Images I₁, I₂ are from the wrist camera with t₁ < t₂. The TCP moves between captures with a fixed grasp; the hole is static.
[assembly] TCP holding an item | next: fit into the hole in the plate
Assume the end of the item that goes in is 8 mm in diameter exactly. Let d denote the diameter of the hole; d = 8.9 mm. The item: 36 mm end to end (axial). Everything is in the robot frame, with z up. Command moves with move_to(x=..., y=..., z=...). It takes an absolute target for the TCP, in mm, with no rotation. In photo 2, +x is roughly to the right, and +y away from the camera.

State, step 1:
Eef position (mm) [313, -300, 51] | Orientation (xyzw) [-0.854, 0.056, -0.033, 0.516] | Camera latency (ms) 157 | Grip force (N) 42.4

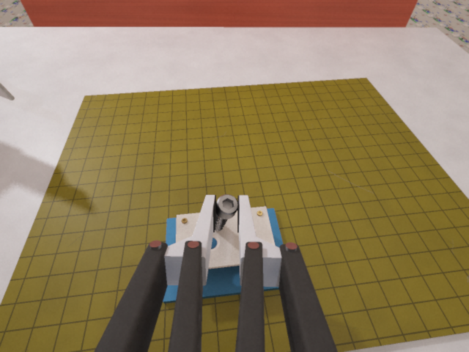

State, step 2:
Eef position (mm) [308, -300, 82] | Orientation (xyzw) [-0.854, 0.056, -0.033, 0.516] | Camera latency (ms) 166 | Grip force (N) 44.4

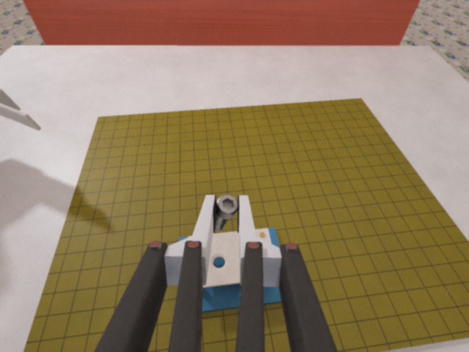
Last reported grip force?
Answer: 44.4 N
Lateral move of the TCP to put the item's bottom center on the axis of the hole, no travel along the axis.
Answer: move_to(x=307, y=-311, z=82)
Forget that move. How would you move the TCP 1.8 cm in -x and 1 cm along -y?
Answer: move_to(x=290, y=-310, z=82)
